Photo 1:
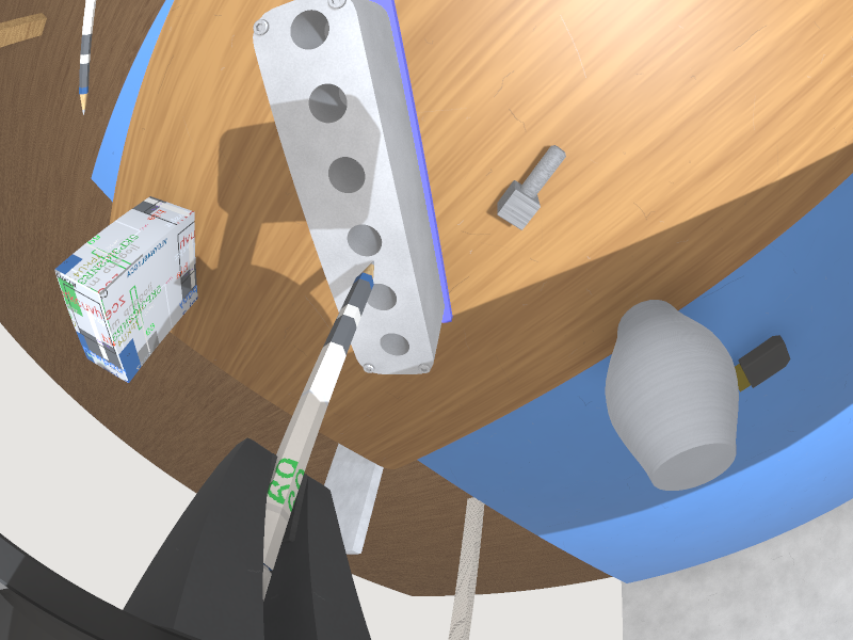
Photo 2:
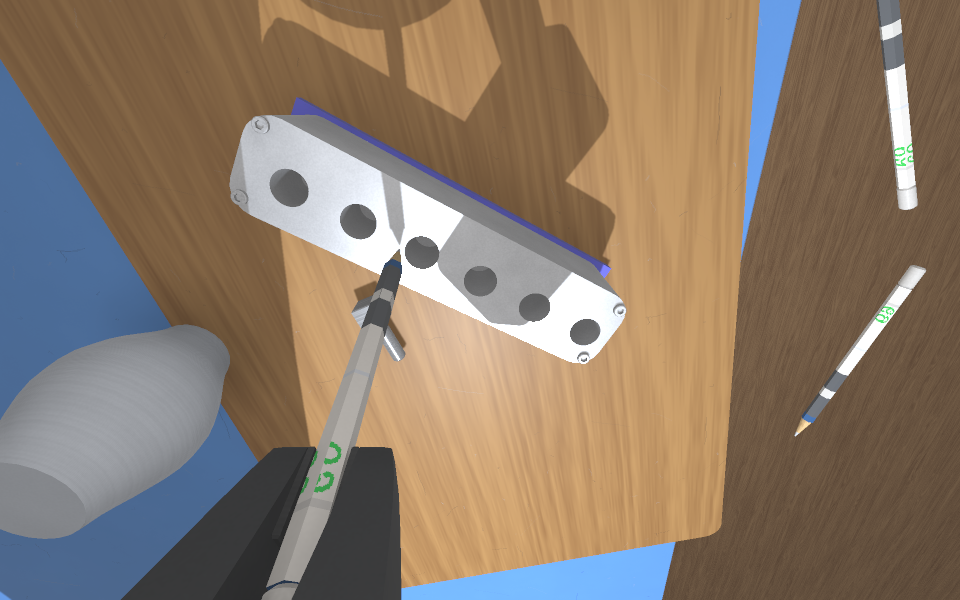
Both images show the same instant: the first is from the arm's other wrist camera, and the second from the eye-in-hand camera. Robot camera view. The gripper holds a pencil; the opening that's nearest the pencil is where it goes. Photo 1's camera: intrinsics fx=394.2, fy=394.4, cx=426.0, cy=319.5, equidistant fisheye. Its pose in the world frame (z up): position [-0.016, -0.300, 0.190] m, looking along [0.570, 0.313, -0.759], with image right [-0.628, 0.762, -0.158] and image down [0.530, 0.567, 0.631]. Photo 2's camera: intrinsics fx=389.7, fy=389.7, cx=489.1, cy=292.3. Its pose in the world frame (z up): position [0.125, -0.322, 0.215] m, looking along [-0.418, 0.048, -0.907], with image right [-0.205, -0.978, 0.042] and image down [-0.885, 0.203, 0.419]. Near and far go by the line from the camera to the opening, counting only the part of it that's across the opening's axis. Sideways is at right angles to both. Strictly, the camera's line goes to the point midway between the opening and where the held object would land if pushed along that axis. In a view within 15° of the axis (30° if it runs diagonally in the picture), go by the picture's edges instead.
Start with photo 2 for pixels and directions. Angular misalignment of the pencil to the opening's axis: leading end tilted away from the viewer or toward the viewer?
Toward
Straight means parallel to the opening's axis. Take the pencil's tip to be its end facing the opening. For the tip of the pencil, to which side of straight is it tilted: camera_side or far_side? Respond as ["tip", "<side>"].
["tip", "camera_side"]
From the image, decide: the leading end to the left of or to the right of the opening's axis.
Left
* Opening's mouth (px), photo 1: [364, 240]
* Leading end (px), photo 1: [373, 261]
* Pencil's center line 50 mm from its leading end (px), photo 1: [342, 332]
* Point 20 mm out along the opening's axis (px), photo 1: [349, 265]
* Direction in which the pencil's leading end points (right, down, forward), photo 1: [0.09, -0.57, 0.82]
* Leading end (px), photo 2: [399, 249]
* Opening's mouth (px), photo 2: [421, 252]
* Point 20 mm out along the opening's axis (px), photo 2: [416, 269]
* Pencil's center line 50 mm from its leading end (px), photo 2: [378, 315]
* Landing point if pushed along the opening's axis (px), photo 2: [400, 248]
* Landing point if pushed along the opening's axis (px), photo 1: [374, 259]
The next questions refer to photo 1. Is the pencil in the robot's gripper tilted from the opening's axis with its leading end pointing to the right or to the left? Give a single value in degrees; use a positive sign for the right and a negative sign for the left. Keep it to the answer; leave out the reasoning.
-1
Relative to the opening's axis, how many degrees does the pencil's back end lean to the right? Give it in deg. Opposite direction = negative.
1
